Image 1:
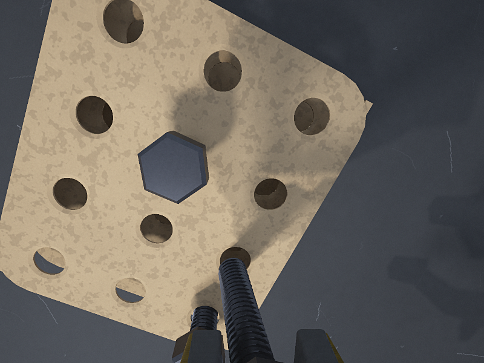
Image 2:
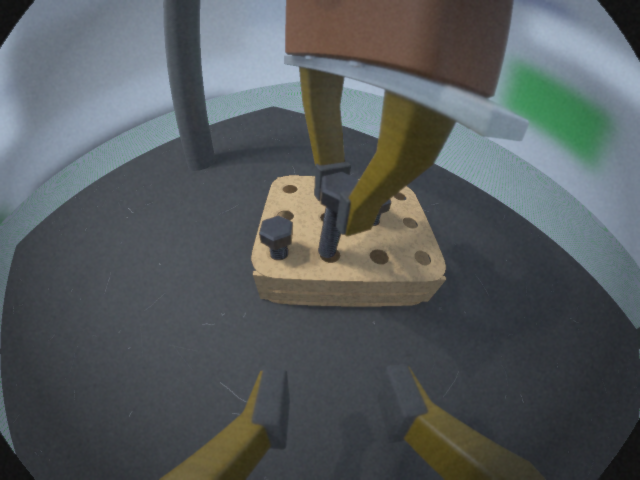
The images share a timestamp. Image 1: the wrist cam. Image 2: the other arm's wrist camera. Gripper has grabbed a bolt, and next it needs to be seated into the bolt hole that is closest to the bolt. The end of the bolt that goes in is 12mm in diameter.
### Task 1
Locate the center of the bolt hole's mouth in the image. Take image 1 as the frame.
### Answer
[235, 261]
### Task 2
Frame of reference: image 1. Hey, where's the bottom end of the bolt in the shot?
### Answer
[231, 269]
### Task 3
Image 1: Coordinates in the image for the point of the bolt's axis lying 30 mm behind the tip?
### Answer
[245, 330]
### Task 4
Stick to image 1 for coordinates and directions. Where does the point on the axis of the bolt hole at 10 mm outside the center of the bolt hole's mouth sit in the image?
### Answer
[235, 276]
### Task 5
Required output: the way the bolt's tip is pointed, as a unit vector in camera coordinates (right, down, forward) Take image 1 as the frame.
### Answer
[-0.15, -0.26, 0.96]
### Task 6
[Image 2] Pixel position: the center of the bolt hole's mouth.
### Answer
[330, 254]
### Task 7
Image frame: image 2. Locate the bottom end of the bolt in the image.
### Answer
[326, 250]
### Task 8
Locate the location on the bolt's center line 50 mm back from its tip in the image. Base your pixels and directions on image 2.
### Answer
[340, 193]
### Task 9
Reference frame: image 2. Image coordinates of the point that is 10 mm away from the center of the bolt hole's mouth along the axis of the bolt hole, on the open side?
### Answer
[331, 243]
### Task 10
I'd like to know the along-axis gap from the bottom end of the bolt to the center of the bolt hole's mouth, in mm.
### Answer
2.5 mm
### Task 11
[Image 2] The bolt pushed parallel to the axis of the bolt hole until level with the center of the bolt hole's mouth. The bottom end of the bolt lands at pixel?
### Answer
[326, 253]
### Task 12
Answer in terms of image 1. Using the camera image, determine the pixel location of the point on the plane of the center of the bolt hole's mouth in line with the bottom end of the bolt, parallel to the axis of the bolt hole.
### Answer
[231, 265]
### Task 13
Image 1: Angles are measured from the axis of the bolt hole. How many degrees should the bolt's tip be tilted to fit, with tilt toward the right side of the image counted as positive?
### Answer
7°
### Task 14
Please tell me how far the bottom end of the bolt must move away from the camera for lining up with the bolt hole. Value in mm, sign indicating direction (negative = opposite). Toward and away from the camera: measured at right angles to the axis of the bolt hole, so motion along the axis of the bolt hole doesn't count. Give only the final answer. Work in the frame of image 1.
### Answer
-1.8
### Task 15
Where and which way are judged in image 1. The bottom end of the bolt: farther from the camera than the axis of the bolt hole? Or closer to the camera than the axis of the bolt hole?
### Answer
Farther
